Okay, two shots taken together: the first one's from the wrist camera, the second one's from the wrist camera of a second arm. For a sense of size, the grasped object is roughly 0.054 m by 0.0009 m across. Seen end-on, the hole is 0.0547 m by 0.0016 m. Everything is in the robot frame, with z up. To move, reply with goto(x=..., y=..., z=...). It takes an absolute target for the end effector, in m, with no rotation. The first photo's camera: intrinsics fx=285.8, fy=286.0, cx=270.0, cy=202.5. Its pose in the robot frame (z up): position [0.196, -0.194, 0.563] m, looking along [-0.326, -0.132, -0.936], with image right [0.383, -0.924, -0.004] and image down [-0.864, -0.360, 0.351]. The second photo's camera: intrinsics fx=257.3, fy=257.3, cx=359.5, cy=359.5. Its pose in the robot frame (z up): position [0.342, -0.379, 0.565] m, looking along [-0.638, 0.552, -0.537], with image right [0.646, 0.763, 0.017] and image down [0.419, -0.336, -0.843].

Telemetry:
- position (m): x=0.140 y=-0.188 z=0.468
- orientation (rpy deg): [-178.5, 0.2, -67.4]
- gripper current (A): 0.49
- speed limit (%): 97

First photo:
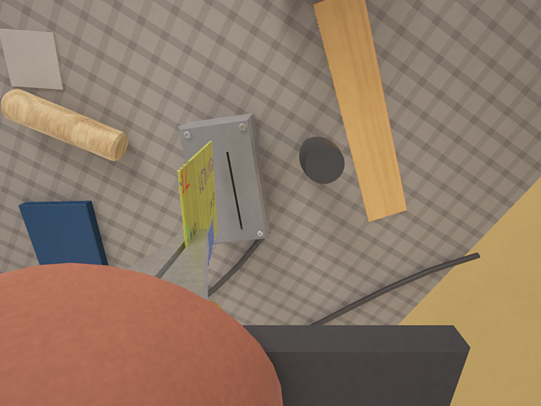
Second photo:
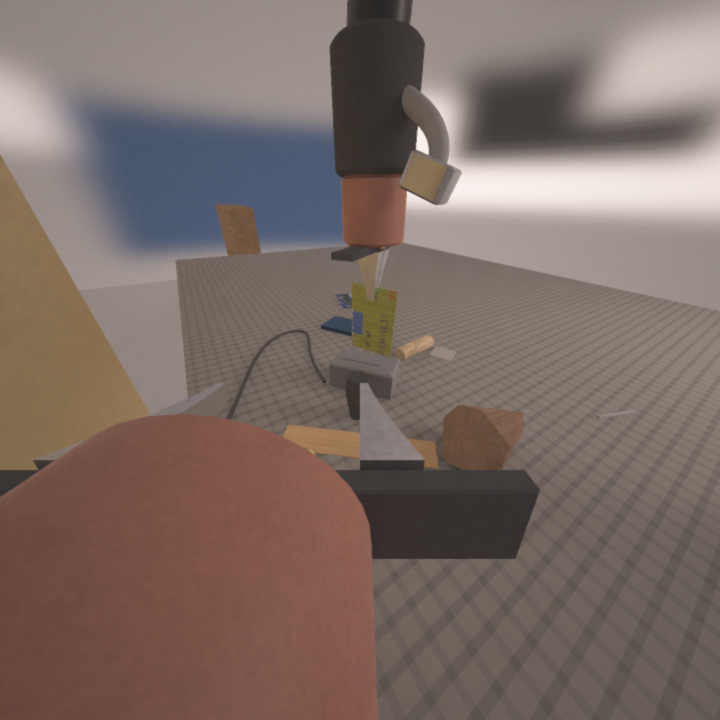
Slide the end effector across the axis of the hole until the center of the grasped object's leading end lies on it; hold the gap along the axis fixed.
goto(x=0.136, y=-0.201, z=0.468)

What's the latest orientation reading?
[-178.5, 0.2, -67.4]

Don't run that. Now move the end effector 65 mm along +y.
goto(x=0.140, y=-0.123, z=0.468)
